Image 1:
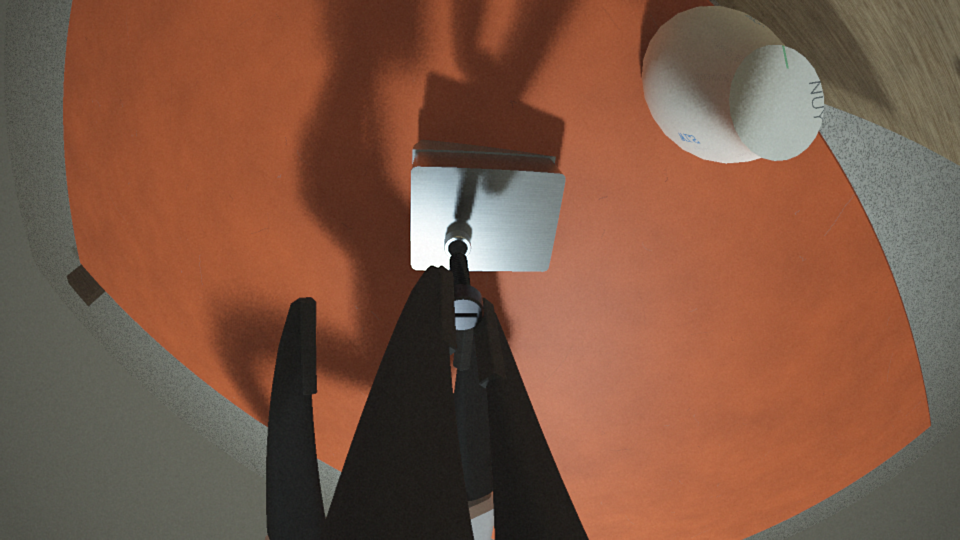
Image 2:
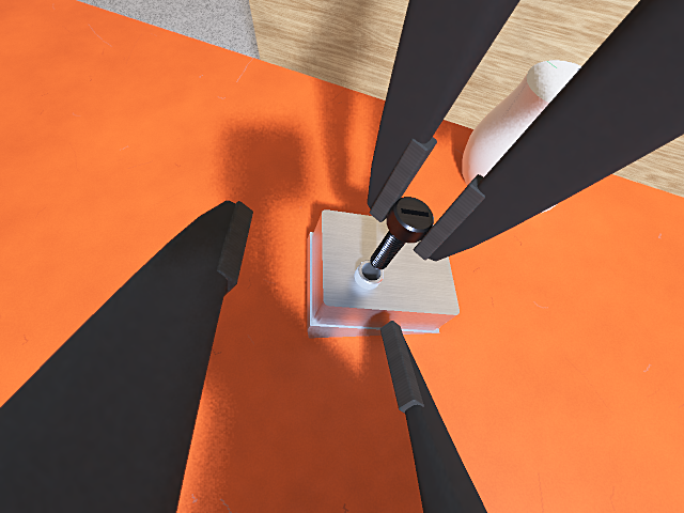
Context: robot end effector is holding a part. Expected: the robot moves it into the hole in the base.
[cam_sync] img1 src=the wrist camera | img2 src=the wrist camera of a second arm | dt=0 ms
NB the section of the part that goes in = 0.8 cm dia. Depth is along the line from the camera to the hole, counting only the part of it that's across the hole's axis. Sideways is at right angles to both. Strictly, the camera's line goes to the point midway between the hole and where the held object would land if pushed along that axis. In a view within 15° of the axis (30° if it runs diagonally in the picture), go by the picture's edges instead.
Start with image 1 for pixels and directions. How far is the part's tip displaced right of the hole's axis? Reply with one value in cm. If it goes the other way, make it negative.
0.0

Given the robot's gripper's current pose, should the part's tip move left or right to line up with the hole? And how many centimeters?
0.0 cm
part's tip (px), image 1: (458, 259)
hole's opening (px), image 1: (457, 248)
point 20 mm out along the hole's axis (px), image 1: (459, 274)
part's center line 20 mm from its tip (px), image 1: (460, 288)
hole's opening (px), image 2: (371, 271)
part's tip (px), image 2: (378, 262)
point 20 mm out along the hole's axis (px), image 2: (388, 248)
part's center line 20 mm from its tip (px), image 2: (397, 236)
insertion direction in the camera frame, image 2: [-0.28, 0.49, 0.83]
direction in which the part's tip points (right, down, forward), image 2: [-0.28, 0.49, 0.83]
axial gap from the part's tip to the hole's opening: 0.9 cm
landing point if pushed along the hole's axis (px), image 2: (371, 271)
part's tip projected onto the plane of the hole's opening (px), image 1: (457, 248)
